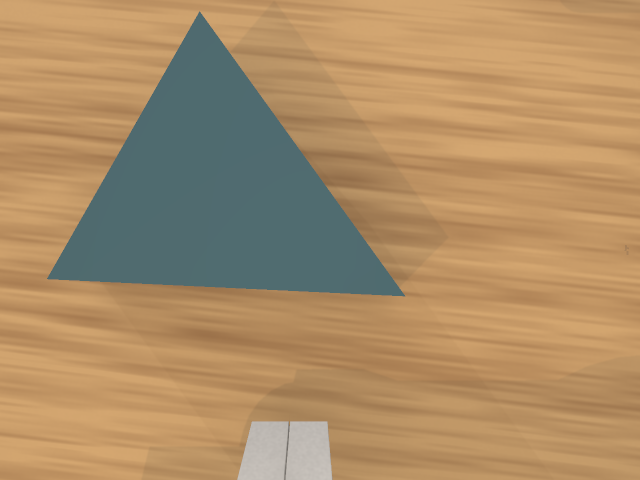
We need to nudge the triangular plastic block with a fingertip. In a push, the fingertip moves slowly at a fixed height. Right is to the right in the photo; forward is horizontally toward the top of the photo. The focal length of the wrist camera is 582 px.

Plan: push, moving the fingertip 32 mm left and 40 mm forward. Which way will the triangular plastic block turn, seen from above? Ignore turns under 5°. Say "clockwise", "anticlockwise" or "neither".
clockwise

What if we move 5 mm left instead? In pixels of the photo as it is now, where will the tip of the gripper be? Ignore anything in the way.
(269, 449)

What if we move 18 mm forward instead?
(293, 363)
